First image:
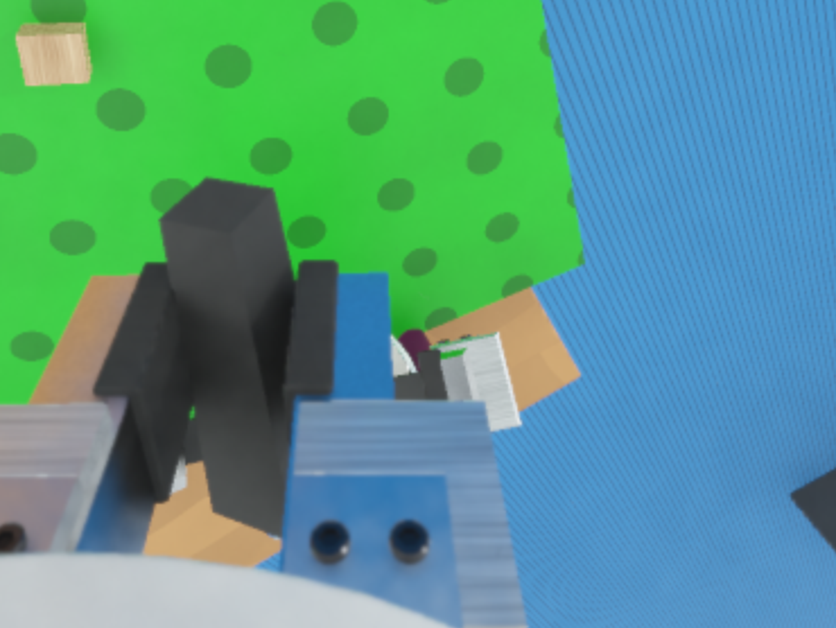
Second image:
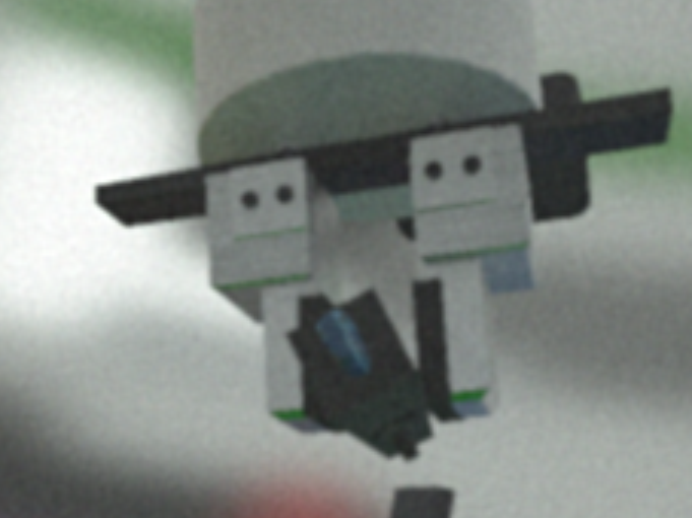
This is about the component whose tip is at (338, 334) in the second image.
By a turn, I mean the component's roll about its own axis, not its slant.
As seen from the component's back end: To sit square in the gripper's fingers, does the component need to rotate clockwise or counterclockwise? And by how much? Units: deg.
Counterclockwise, 23°

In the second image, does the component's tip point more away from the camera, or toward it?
Toward

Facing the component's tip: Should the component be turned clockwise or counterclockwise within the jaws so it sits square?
Clockwise

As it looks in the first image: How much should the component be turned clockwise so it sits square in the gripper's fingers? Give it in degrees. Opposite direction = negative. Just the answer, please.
-23
